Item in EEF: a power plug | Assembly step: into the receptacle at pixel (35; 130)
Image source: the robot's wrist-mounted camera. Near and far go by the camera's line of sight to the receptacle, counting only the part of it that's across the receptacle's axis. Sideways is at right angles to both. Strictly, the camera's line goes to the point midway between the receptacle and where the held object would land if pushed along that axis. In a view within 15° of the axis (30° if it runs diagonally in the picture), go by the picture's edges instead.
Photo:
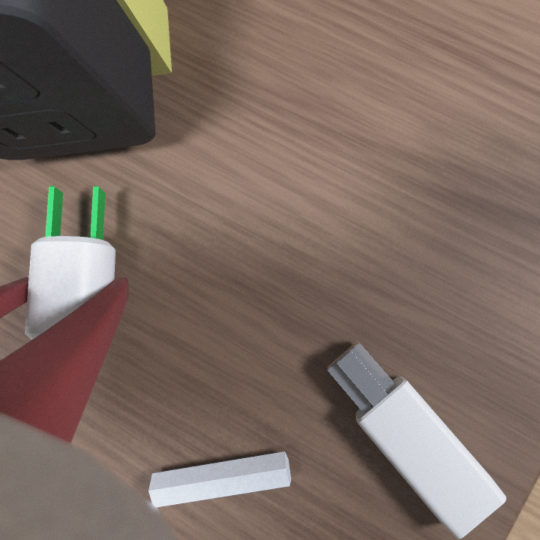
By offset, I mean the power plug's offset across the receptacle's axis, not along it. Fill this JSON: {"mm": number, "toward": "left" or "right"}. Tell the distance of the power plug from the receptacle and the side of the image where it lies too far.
{"mm": 10.3, "toward": "right"}
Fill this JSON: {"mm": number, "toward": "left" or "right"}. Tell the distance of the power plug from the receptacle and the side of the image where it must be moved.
{"mm": 10.3, "toward": "left"}
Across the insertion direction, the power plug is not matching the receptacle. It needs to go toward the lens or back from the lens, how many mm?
Toward the lens, 14.6 mm.
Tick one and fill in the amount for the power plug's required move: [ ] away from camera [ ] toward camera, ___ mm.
Toward camera, 14.6 mm
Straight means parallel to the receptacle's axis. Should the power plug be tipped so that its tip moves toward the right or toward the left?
Its tip should move toward the left.
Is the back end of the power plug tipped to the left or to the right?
left
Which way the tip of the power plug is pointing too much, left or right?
It points too much to the right.
